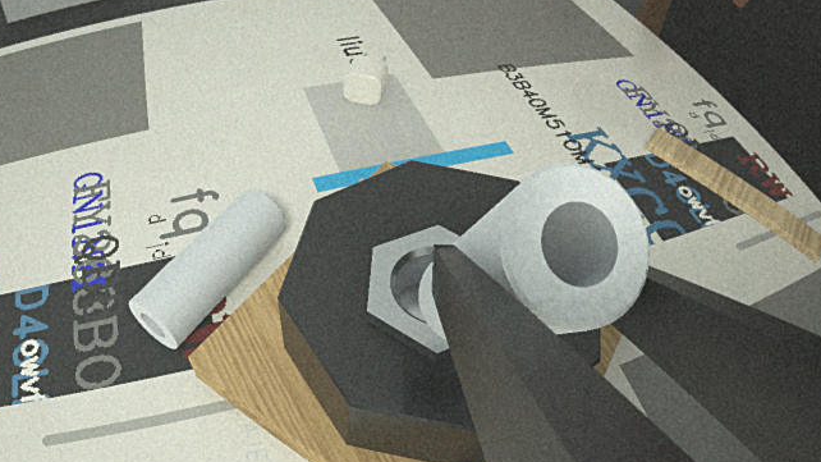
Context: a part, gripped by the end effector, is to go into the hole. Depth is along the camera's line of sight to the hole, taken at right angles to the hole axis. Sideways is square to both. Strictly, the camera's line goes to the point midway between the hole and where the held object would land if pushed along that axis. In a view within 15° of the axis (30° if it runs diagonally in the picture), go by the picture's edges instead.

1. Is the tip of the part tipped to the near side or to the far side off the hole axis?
far side
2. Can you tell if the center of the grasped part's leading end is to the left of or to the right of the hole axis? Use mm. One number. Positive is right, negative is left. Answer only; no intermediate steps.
9.4
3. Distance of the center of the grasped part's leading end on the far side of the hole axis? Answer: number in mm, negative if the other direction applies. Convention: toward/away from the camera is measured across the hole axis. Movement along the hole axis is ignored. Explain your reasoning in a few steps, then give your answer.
Tip at (465, 295), hole at (438, 284)
Gap along the axis ≈ 22.8 mm
Pushed straight in, it lands at (452, 336)
Its miss has a component of 45.9 px to the near side
Scale that way ≈ 2.5 px/mm
Offset = 45.9 / 2.5 = 18.4 mm
Answer: -18.4
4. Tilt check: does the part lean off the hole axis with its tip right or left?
left
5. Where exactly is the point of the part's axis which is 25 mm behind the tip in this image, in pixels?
(490, 285)
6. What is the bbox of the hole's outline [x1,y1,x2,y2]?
[395, 250, 479, 320]
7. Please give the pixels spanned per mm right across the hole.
2.9
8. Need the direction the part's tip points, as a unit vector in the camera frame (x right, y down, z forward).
[-0.02, 0.21, 0.98]
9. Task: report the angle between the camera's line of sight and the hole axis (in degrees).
37
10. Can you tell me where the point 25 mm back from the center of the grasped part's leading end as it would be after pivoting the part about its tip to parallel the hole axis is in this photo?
(483, 240)
